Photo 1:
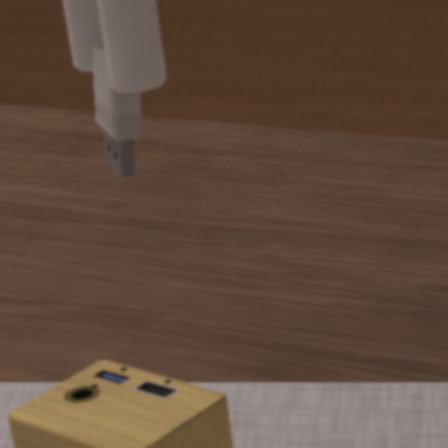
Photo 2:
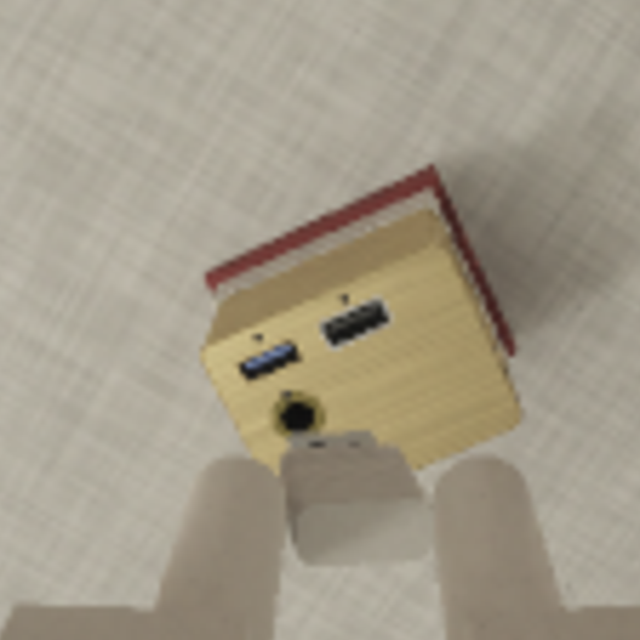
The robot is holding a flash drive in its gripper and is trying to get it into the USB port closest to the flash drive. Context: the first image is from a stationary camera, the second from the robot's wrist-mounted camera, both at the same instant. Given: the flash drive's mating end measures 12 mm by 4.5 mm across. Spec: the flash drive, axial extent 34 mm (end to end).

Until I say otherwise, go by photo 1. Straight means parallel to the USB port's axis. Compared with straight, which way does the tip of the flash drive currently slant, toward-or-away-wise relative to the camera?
Away from the camera
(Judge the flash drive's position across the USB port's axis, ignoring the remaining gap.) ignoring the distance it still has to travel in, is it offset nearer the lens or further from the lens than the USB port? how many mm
further from the lens, 3.6 mm
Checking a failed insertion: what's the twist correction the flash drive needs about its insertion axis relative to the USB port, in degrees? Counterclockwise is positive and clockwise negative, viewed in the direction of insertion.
25.0°
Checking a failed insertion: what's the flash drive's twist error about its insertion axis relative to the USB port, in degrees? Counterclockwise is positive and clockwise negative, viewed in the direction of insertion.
-25.0°
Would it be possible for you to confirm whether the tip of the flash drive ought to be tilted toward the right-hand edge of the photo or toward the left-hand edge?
It ought to be tilted toward the right-hand edge.
